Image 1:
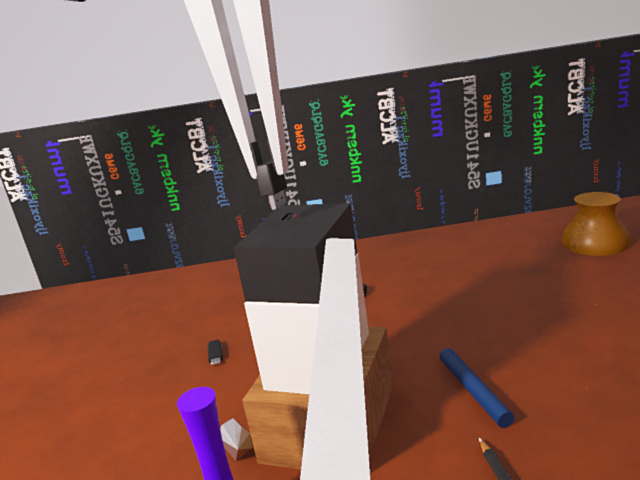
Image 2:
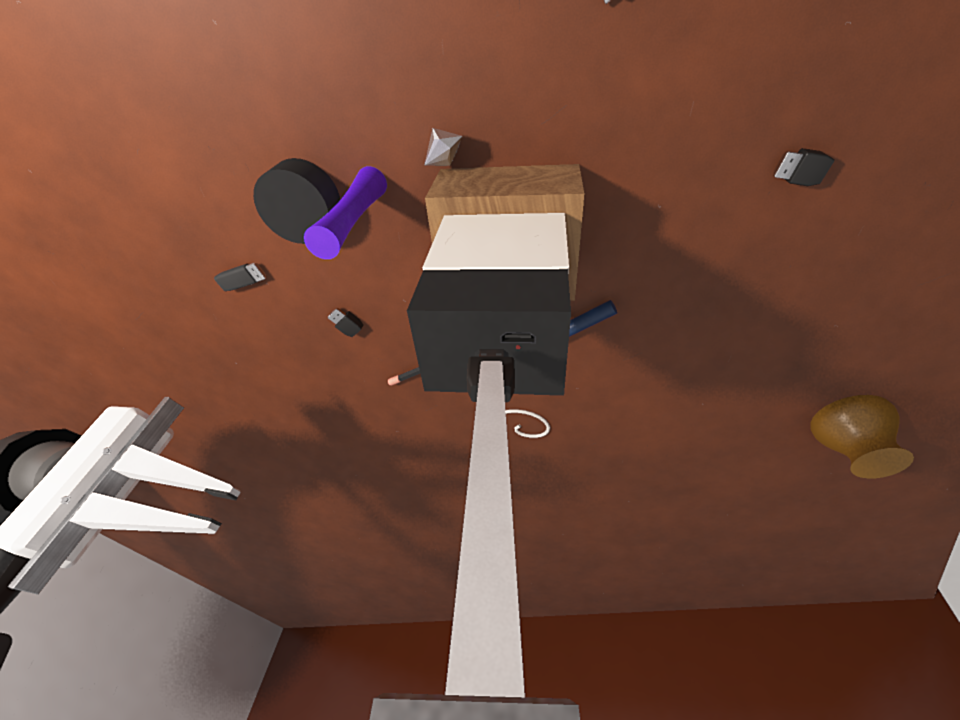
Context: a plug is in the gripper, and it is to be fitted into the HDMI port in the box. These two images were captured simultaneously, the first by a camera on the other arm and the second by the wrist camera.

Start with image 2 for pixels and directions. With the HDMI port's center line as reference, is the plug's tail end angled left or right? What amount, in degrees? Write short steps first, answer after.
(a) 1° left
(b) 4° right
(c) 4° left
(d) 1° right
Leading end at [491, 353]
10 mm back along its center line: [491, 367]
If it were straight, that would be at [489, 369]
The difference has a component of 1.8 px right
At about 2.51 px/mm, that's 1.8 / 2.51 = 0.7 mm
Its tail end leans asin(0.7 / 10) = 4° that way, so its leading end points left
So: b
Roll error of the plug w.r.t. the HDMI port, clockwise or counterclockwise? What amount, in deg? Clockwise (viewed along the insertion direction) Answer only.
clockwise, 3°
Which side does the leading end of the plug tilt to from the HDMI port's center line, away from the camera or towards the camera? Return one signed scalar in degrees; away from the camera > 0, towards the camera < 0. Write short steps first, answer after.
Leading end at [491, 353]
10 mm back along its center line: [491, 367]
If it were straight, that would be at [489, 369]
The difference has a component of 2.1 px towards the camera
At about 1.83 px/mm, that's 2.1 / 1.83 = 1.1 mm
Its tail end leans asin(1.1 / 10) = 6° that way, so its leading end points away from the camera
So: 6
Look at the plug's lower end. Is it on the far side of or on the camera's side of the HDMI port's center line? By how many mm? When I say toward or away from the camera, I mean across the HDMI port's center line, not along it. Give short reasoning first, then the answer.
Image 2: leading end at [491, 353], HDMI port at [518, 337]
Image 1: leading end at [278, 206], HDMI port at [287, 216]
Let g be the gap along the axis, d the offset away from image 2's camera, and s the offset to the right in image 2
s ≈ -10.5 mm
In image 2 it looks 7.3 mm out along the axis: 0.62 g + 0.78 d + 0.04 s = 7.3
In image 1 it looks 6.7 mm out along the axis: 0.95 g - 0.17 d + 0.27 s = 6.7
Solving: g = 10.3 mm, d = 1.7 mm
So: far side, 1.7 mm
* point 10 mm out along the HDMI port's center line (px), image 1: [284, 201]
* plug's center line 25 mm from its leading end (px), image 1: [268, 165]
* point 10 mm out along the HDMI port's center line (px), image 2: [516, 352]
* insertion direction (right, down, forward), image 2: [0.11, -0.66, 0.74]
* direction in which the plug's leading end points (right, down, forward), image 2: [0.03, -0.58, 0.82]
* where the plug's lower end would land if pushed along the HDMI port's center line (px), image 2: [493, 337]
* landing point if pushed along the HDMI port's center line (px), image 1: [281, 222]
